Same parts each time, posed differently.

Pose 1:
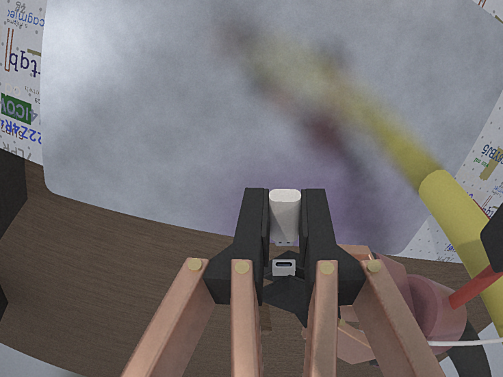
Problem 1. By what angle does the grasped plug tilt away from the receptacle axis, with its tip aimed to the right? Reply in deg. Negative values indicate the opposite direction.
0
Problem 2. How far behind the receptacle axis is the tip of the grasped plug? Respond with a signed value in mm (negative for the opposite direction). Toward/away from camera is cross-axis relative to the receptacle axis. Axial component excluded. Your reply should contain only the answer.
0.0
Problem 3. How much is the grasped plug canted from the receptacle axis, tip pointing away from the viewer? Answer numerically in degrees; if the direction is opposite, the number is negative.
0
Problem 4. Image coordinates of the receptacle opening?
(283,264)

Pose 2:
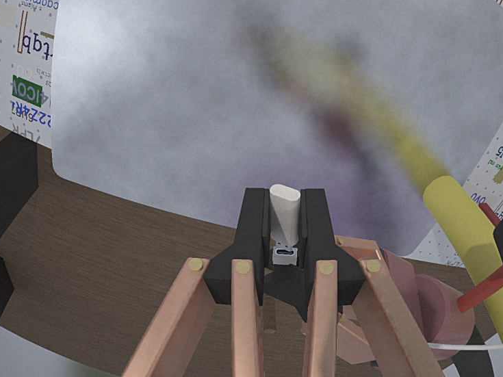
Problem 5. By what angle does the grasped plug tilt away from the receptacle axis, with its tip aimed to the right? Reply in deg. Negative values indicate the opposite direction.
0
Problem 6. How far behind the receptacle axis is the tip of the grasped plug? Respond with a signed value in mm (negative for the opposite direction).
-3.1
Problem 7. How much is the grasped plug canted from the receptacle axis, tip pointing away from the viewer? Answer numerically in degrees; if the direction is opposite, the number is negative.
-5
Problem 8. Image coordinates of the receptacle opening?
(285,252)
